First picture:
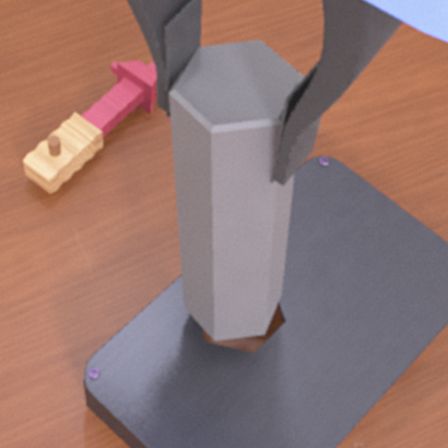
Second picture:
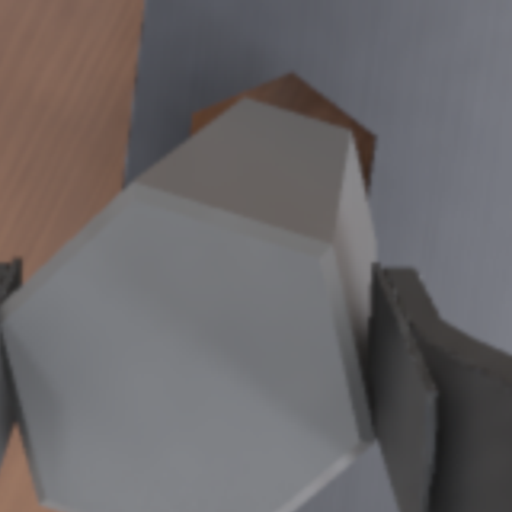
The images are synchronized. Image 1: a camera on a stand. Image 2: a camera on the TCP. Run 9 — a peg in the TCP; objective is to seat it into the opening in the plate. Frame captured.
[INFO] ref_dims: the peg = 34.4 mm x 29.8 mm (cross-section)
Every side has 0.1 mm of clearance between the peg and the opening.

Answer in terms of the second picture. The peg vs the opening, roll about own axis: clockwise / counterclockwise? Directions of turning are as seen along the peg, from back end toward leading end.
counterclockwise

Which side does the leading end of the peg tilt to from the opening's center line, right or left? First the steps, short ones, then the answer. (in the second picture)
Leading end at (270, 204)
50 mm back along its center line: (240, 262)
If it were straight, that would be at (292, 270)
The difference has a component of 51.9 px left
At about 8.22 px/mm, that's 51.9 / 8.22 = 6.3 mm
Its back end leans asin(6.3 / 50) = 7° that way, so its leading end points right
So: right

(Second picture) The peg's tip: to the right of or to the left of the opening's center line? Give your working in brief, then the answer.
Leading end at (270, 204), opening at (278, 178)
Gap along the axis ≈ 8.8 mm
Pushed straight in, it lands at (267, 195)
Its miss has a component of 11.1 px left
Scale that way ≈ 6.18 px/mm
Offset = 11.1 / 6.18 = 1.8 mm
So: left

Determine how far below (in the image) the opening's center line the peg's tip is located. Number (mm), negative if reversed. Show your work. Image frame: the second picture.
Leading end at (270, 204), opening at (278, 178)
Gap along the axis ≈ 8.8 mm
Pushed straight in, it lands at (267, 195)
Its miss has a component of 17.9 px toward the bottom of the picture
Scale that way ≈ 6.12 px/mm
Offset = 17.9 / 6.12 = 2.9 mm
So: 2.9

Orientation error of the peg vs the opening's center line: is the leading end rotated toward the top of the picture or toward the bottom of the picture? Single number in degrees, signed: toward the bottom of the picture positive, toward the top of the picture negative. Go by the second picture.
1

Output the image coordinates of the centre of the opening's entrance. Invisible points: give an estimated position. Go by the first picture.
(238, 310)

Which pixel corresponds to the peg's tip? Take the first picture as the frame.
(232, 302)

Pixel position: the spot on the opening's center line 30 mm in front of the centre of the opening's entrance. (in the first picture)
(248, 270)

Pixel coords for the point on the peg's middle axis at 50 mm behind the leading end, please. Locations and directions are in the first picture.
(234, 216)

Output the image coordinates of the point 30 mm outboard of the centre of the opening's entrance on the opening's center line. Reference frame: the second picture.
(291, 208)

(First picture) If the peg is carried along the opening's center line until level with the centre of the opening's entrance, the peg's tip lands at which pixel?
(230, 313)

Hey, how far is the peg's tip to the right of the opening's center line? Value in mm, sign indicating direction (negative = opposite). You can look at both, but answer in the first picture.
-2.8
